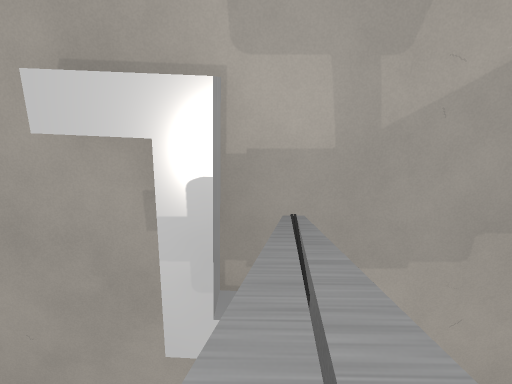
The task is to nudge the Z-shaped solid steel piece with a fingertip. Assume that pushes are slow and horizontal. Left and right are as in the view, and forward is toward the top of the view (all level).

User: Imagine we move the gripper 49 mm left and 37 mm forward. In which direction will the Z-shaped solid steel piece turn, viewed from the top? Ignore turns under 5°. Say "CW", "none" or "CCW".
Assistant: CCW

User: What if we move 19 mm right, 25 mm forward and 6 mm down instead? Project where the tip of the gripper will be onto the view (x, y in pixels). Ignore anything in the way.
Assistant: [347, 163]

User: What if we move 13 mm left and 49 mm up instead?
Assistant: [249, 336]

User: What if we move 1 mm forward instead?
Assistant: [292, 233]

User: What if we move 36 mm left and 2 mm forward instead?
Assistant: [192, 229]
